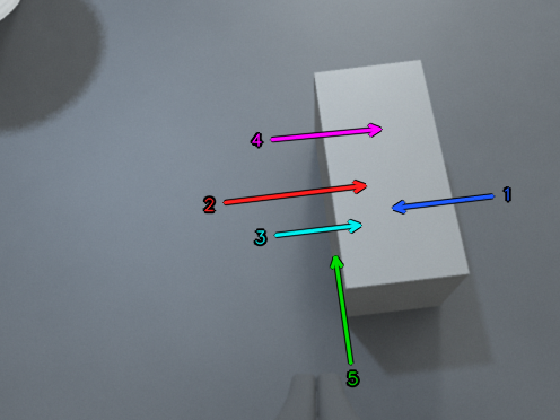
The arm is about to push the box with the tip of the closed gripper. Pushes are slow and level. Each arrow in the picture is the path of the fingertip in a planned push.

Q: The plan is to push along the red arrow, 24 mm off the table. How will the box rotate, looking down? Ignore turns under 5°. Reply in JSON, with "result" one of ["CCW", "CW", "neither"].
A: {"result": "neither"}

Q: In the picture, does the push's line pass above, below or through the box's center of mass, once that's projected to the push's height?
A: Through it

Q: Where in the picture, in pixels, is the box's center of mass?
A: (379, 193)
